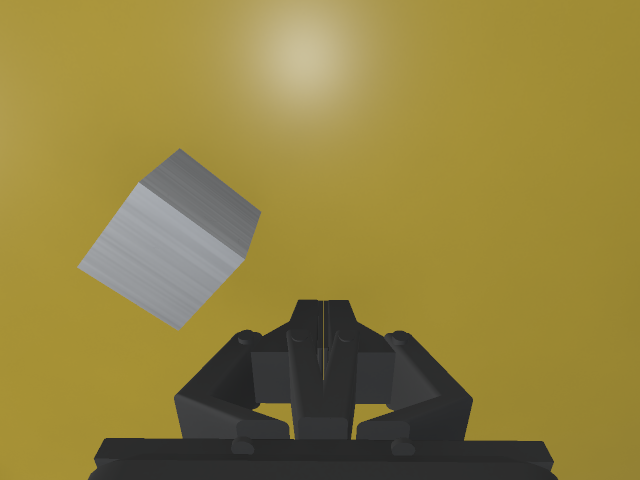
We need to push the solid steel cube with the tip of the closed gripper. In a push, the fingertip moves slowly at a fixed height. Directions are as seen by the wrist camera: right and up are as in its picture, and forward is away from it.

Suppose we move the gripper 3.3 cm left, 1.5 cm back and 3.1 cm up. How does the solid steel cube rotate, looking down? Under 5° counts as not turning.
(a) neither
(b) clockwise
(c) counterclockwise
c

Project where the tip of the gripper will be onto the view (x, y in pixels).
[213, 232]
